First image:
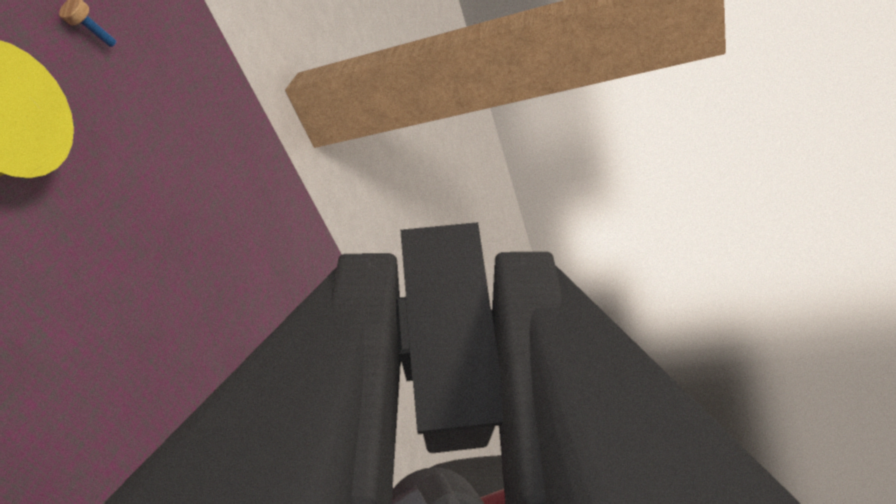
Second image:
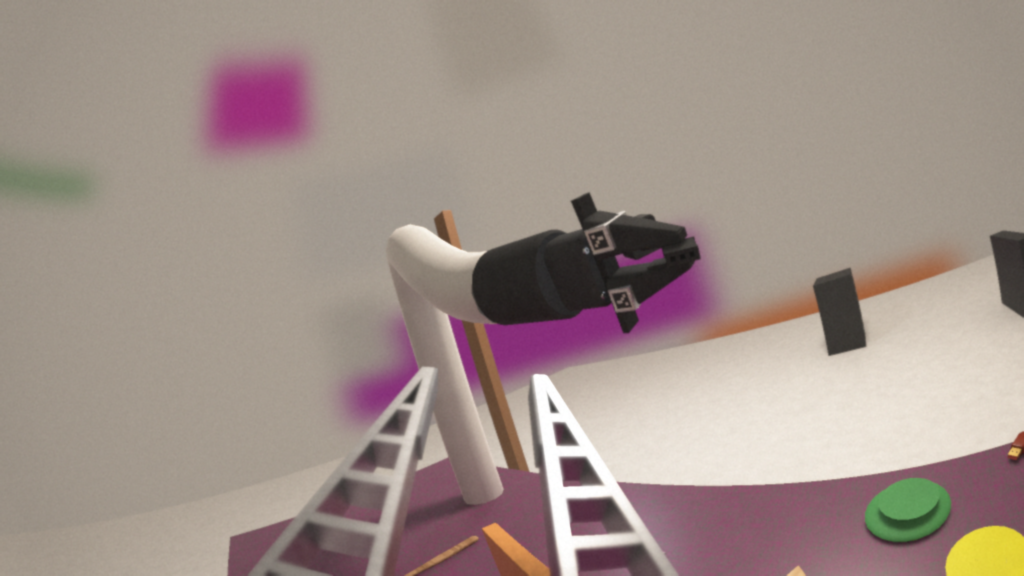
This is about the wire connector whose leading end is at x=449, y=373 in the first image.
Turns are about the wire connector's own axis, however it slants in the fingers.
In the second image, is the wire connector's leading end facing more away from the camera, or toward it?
toward
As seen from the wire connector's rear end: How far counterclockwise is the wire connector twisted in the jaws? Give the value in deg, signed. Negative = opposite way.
6
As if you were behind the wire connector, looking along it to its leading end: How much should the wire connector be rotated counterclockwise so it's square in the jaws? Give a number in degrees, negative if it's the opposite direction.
-6
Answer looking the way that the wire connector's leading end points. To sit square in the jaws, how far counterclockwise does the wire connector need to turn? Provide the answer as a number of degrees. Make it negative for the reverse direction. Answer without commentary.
-6
